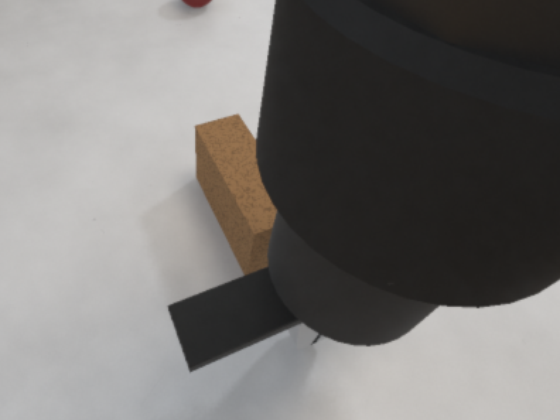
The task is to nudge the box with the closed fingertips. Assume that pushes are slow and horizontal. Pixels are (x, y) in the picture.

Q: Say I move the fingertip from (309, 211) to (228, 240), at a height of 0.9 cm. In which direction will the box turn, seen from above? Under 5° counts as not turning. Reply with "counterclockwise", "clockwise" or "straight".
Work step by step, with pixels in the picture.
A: In the picture, it goes mostly left.
The center of mass is at (242, 193). Projected to the push's height, it's at (240, 208).
The push's line passes below the center of mass.
Pushing left, below the center of mass, turns it clockwise.
Answer: clockwise
